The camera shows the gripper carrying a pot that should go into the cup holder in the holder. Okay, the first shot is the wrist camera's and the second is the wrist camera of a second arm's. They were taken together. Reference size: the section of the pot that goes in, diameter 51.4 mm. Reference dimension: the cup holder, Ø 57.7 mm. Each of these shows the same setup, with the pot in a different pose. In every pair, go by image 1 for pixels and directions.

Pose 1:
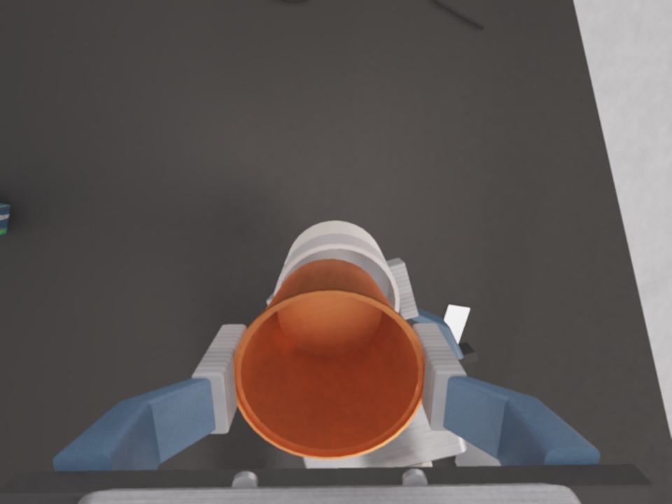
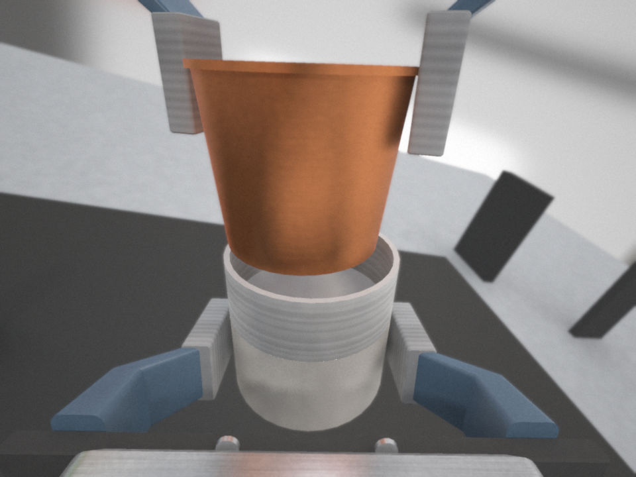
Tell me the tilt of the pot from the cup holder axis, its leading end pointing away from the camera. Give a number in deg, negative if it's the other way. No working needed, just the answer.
0

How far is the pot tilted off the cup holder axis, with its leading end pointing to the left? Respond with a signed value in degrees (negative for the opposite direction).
0

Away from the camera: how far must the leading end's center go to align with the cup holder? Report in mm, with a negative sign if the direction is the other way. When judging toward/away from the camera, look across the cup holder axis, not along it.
-0.2
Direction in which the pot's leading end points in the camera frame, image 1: [-0.02, -0.28, 0.96]
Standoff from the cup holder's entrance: 5.1 mm

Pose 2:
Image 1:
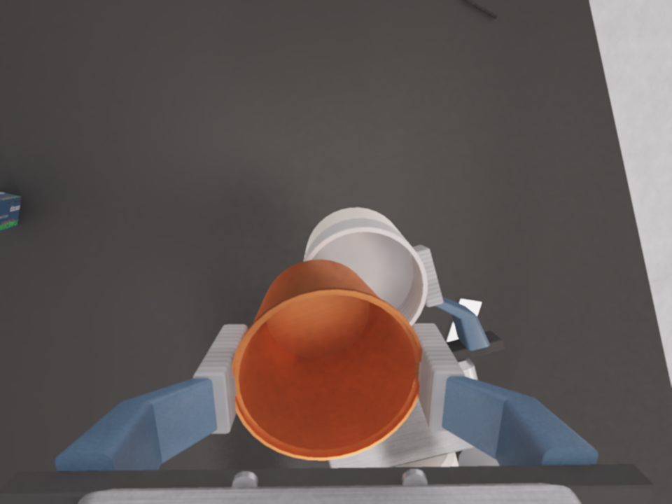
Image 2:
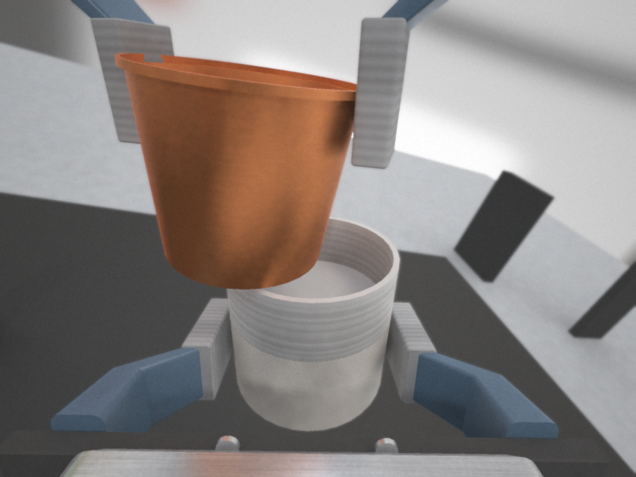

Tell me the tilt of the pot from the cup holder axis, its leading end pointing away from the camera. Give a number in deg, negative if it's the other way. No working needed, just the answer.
0

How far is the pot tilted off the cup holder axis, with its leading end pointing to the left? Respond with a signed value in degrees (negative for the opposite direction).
6

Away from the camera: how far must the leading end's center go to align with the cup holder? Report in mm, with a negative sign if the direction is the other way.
-7.5
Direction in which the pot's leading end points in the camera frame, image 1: [-0.12, -0.27, 0.96]
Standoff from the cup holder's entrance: 3.0 mm

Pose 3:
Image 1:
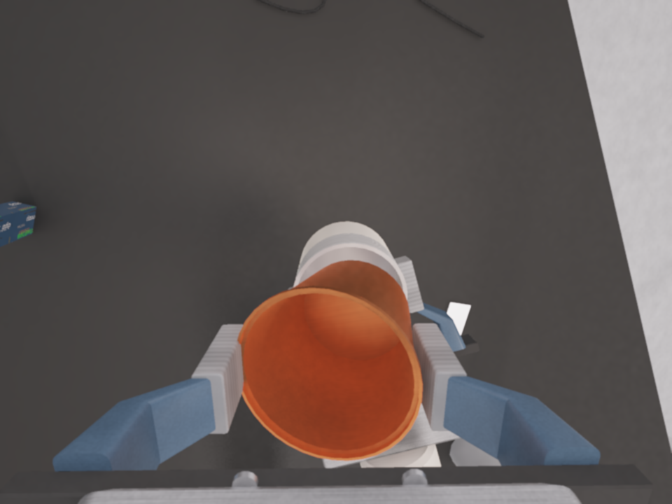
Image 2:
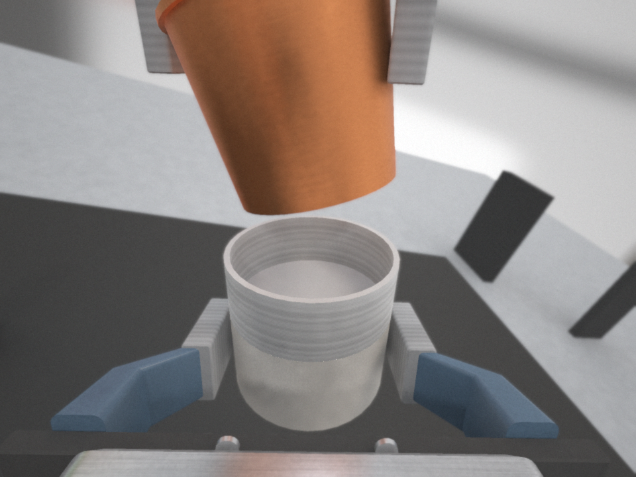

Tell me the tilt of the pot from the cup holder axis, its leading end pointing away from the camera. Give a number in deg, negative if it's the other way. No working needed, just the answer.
3

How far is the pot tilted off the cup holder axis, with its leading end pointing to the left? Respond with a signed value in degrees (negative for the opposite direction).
-15

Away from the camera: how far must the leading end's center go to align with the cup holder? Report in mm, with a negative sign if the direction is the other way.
2.9
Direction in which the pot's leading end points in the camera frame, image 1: [0.24, -0.26, 0.94]
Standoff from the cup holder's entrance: 22.5 mm

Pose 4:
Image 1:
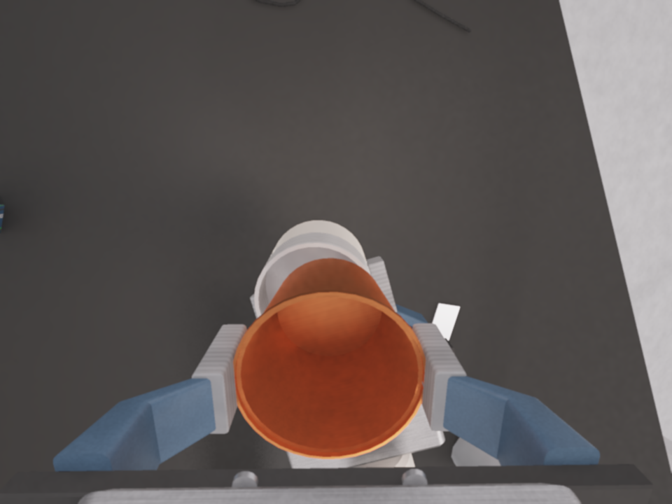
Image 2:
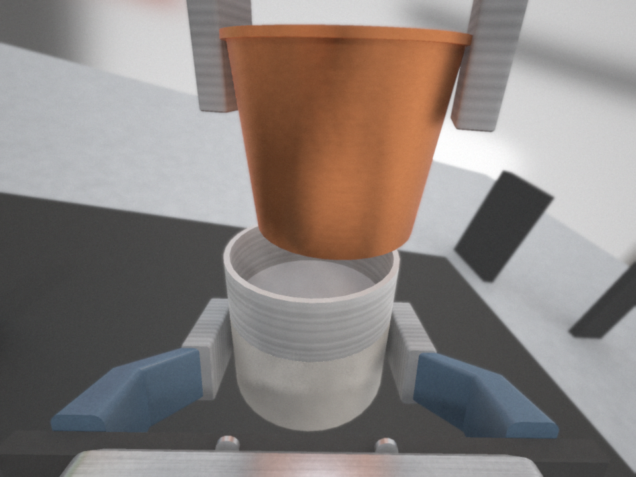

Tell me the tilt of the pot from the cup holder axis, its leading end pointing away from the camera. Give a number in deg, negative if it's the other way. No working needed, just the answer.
-1

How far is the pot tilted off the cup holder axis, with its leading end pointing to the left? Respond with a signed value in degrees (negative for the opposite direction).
0

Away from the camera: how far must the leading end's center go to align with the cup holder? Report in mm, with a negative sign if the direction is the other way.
1.6
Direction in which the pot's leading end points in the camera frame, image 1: [-0.02, -0.29, 0.96]
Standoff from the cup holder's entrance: 11.8 mm
